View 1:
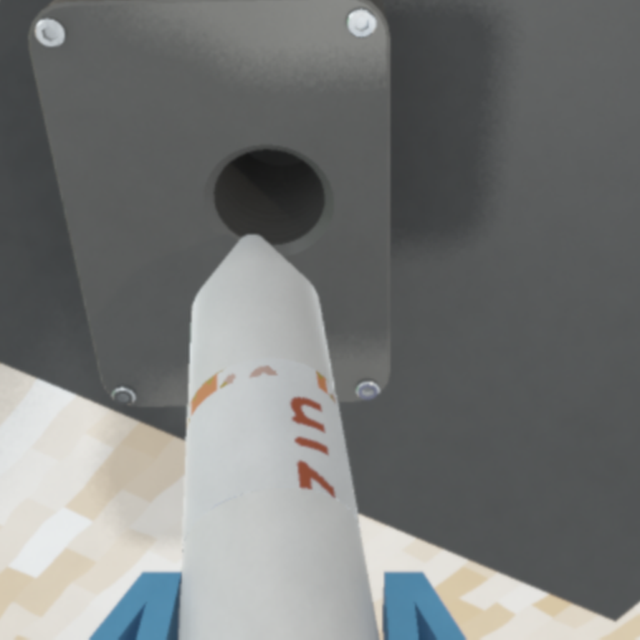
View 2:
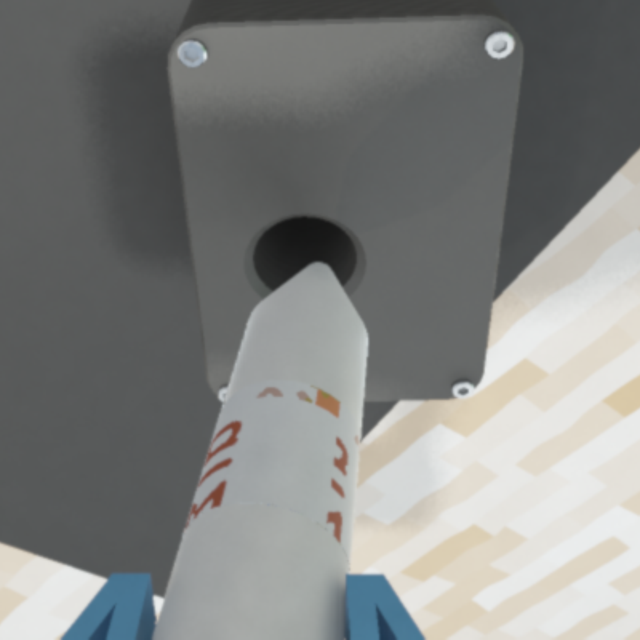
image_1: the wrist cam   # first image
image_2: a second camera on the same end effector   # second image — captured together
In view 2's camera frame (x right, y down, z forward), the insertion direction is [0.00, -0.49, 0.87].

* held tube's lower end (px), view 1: x=251, y=246
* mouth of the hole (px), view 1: x=268, y=203
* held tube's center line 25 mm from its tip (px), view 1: x=257, y=329
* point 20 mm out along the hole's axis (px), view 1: x=260, y=257
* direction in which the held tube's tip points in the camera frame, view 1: [-0.14, -0.47, 0.87]
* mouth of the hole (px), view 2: x=305, y=264
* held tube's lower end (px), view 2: x=319, y=273
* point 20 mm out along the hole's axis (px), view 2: x=305, y=324
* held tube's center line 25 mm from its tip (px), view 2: x=304, y=352
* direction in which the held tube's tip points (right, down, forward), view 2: [0.14, -0.45, 0.88]
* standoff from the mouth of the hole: 9.2 mm
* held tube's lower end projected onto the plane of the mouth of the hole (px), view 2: x=318, y=248
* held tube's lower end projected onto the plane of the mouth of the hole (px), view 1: x=255, y=222

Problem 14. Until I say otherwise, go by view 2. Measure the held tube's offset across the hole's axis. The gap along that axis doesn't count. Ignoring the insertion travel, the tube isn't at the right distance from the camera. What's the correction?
Move it farther from the camera.

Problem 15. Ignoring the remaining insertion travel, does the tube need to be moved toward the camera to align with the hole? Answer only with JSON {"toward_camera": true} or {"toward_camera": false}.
{"toward_camera": false}

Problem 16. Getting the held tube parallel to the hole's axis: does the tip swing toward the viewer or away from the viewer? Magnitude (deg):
2 degrees toward

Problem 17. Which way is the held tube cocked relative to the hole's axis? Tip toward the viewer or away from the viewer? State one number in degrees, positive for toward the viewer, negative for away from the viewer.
-2

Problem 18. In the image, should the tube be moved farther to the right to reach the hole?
No

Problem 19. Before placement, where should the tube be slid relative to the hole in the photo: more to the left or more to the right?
It should be slid more to the left.

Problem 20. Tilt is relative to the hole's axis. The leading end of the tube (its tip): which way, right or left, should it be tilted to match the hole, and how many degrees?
Left, 8°
